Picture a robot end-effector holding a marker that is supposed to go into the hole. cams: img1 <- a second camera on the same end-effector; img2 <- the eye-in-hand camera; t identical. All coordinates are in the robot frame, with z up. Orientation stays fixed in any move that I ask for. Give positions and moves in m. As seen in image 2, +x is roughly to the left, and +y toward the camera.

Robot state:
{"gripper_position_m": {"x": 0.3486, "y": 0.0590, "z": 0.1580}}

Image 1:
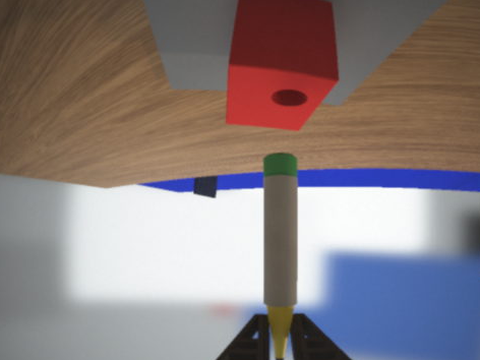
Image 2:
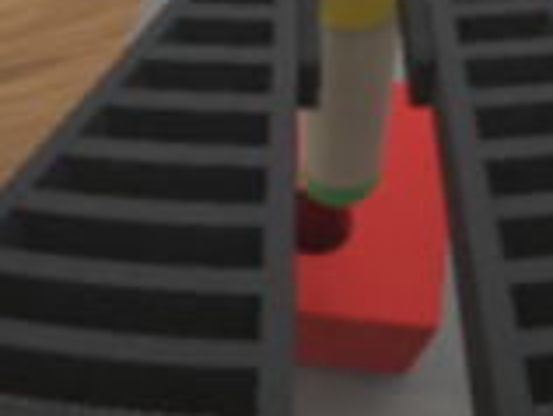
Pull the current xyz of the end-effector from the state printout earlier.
{"x": 0.3486, "y": 0.0590, "z": 0.1580}

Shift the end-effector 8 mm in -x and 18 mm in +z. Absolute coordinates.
{"x": 0.3406, "y": 0.0590, "z": 0.1760}
